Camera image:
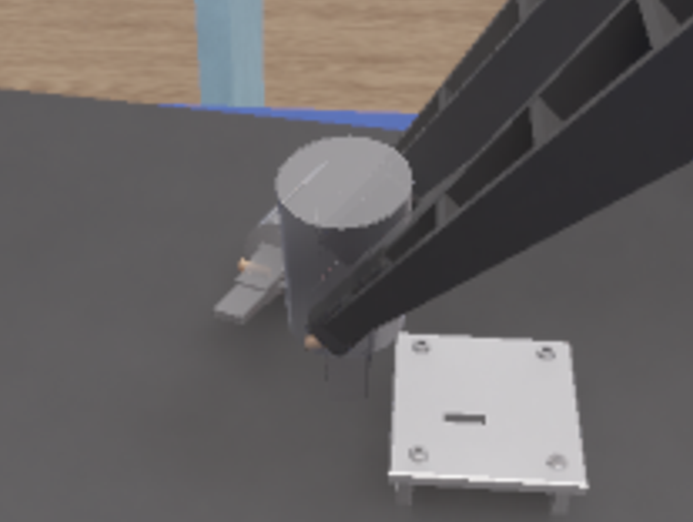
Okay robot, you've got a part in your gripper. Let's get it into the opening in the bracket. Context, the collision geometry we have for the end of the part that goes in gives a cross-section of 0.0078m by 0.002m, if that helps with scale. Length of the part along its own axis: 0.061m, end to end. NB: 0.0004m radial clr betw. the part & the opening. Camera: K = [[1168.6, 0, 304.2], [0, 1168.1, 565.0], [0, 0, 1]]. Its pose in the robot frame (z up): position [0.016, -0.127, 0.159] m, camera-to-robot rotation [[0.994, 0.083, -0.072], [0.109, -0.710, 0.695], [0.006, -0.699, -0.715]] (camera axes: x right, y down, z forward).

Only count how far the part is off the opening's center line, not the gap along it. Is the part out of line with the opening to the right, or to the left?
left
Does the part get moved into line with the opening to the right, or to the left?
right
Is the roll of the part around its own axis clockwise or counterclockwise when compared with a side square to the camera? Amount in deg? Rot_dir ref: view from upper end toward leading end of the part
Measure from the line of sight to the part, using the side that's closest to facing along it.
Can't tell exactly from this view: somewhere between 19.0° clockwise and 14.0° counterclockwise. A closer look or another angle would help.
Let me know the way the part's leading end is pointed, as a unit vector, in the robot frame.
[0.01, 0.35, -0.94]
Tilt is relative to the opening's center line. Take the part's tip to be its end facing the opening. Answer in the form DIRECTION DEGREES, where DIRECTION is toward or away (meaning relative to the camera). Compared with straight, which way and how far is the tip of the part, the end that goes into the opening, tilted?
away 20.3
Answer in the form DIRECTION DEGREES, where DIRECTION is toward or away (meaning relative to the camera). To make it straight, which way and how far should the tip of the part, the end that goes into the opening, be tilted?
toward 20.3
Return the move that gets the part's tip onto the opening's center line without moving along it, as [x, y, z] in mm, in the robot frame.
[23.8, 0.4, 0.0]
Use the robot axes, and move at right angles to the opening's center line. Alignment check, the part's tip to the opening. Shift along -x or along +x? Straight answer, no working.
+x
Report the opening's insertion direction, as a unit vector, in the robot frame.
[0.00, 0.00, -1.00]
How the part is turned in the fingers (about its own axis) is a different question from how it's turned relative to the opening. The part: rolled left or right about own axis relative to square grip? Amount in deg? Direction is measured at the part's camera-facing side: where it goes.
Hard to tell from this view: somewhere between 5.0° right and 38.0° right. A closer look or another angle would help.
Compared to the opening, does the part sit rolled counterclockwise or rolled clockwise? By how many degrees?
Unclear from this view: somewhere between 2.0° clockwise and 31.0° counterclockwise. A closer look or another angle would help.
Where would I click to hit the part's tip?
(347, 397)
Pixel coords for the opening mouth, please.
(464, 418)
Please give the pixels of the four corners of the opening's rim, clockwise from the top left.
(443, 412), (485, 415), (486, 424), (443, 421)
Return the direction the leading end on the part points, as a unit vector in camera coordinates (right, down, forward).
[0.04, 0.41, 0.91]
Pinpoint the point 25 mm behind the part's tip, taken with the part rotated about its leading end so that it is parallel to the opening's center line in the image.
(351, 289)
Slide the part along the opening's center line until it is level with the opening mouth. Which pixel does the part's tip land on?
(347, 411)
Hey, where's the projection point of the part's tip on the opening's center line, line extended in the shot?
(466, 404)
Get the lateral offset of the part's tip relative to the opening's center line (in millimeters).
23.8 mm
